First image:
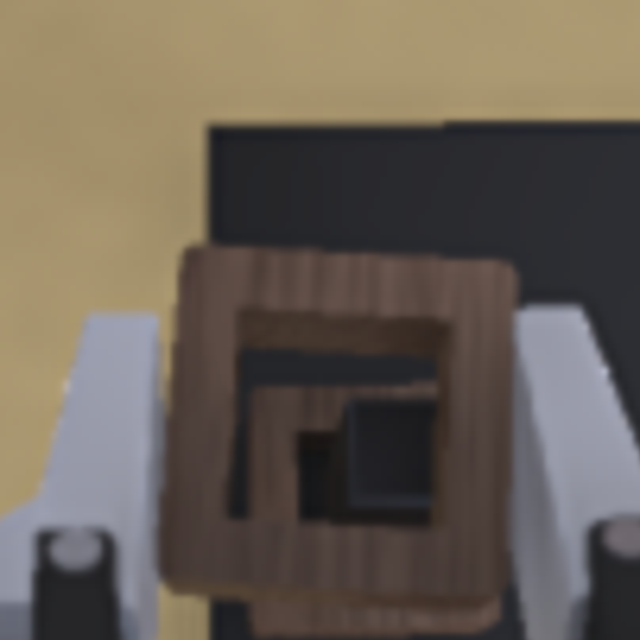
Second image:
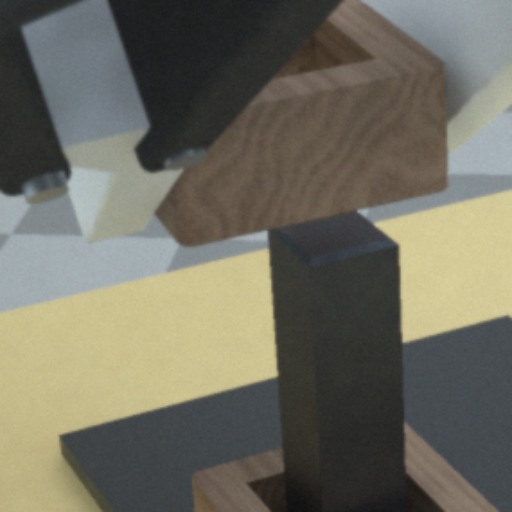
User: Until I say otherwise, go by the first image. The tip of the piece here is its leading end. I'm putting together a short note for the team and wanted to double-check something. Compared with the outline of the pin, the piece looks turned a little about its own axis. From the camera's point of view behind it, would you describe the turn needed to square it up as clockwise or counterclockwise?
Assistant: Counterclockwise
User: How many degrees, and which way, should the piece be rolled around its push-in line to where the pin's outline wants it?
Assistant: 4° counterclockwise.
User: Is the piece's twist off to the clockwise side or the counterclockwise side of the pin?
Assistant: clockwise
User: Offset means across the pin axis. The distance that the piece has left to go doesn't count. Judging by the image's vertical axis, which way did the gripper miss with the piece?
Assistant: Down
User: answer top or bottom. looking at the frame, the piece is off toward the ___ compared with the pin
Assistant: bottom
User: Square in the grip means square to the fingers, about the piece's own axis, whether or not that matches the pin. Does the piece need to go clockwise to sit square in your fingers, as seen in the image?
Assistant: No
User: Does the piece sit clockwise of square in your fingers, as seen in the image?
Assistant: Yes
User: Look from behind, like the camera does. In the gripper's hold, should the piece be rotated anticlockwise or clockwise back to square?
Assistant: It should be rotated anticlockwise by 4 degrees.
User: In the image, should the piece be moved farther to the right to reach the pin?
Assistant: Yes
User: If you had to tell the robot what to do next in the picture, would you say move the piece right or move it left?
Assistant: I'd say move it right.
